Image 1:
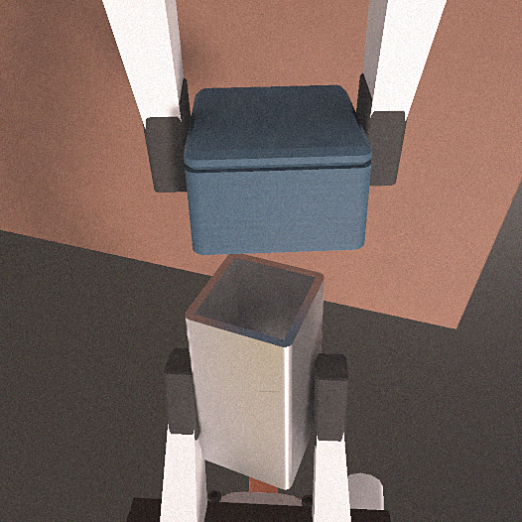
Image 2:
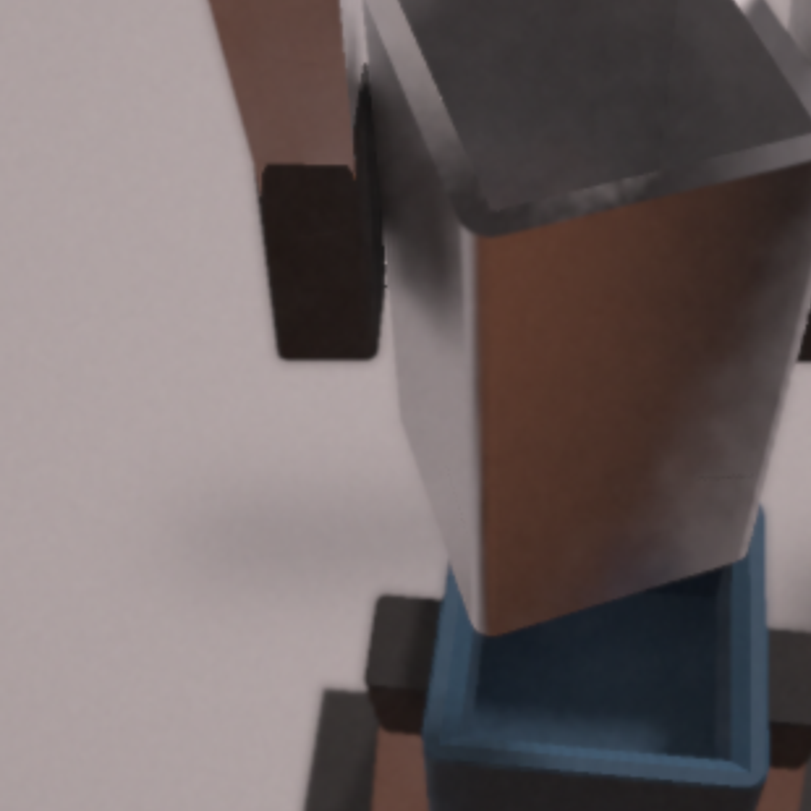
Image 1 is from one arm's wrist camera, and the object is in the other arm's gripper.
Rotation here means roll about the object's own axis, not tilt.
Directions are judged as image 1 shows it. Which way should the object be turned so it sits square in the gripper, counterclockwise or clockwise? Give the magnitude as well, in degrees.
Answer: 19° counterclockwise
